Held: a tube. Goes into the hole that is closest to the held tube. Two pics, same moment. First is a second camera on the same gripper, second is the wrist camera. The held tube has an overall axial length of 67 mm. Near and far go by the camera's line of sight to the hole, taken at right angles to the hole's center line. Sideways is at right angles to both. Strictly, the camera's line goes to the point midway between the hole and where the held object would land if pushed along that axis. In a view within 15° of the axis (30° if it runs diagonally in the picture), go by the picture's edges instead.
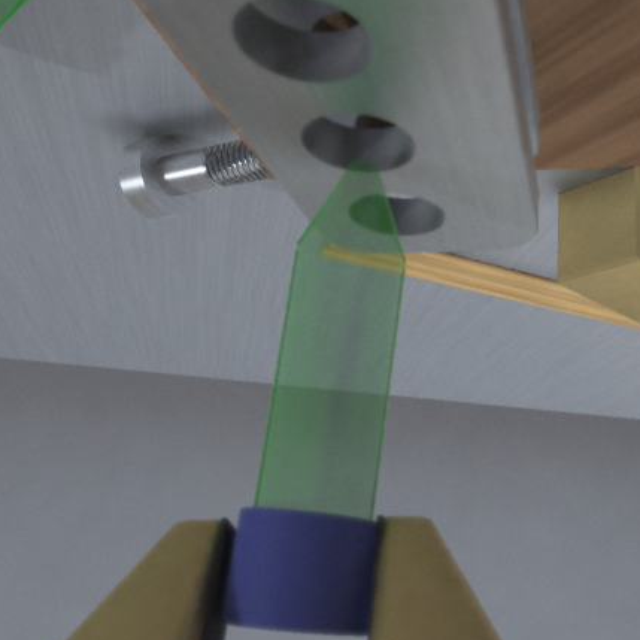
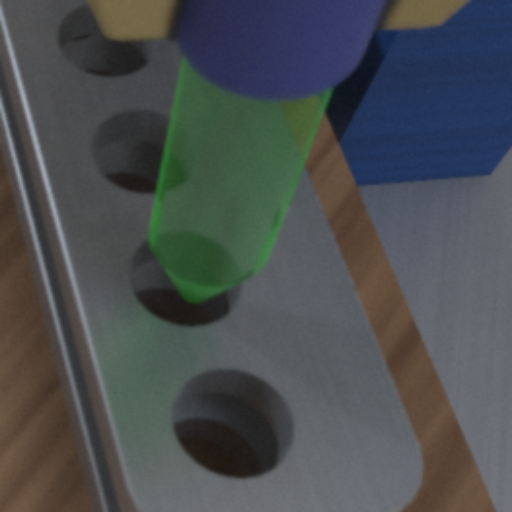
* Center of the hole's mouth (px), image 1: (359, 144)
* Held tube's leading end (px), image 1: (364, 166)
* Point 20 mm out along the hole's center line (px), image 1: (350, 271)
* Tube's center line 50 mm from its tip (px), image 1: (316, 497)
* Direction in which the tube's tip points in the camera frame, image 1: [0.09, -0.97, 0.23]
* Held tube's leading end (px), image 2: (194, 290)
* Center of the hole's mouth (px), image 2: (185, 277)
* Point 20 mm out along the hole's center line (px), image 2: (218, 196)
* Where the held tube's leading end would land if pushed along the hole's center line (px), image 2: (191, 297)
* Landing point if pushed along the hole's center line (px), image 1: (365, 156)

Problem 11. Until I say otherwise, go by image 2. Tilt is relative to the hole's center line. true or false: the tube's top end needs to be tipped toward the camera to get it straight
false

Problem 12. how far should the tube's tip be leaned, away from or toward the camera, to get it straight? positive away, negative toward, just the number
-2°

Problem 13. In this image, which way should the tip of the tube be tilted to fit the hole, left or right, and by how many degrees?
Left, 4 degrees

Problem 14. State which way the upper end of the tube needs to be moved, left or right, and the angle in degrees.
Right, 4 degrees

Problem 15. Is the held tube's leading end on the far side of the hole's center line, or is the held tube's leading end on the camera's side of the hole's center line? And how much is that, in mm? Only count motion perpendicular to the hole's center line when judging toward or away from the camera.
Camera's side, 2.8 mm

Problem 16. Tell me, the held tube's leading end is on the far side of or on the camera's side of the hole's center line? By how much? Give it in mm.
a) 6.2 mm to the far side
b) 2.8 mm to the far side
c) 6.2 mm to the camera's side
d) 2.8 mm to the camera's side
d

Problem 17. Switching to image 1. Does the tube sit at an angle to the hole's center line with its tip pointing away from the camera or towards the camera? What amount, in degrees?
Towards, 1°

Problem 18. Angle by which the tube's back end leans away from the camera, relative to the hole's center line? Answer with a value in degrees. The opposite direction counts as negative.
+1

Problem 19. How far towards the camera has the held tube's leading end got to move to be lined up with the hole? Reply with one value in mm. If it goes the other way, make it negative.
+3.2

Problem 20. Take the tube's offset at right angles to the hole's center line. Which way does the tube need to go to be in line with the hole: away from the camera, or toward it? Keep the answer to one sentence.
It needs to go toward the camera.
